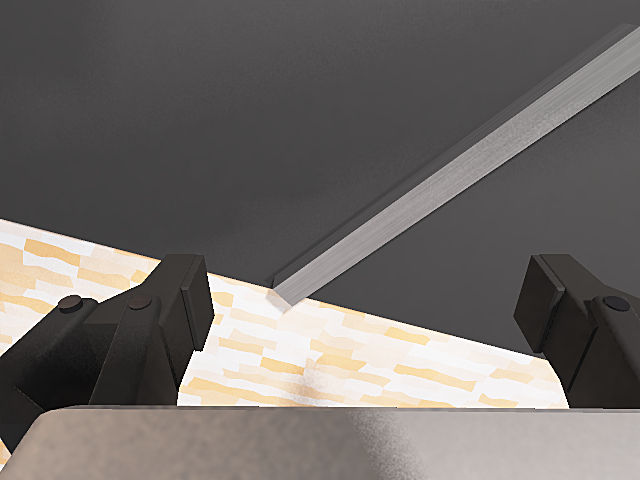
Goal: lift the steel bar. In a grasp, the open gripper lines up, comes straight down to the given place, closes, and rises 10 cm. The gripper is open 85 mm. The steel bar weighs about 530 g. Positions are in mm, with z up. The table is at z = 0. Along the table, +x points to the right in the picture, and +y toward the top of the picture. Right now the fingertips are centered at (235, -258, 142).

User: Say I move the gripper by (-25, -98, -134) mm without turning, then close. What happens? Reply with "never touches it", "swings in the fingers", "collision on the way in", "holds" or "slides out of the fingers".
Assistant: swings in the fingers
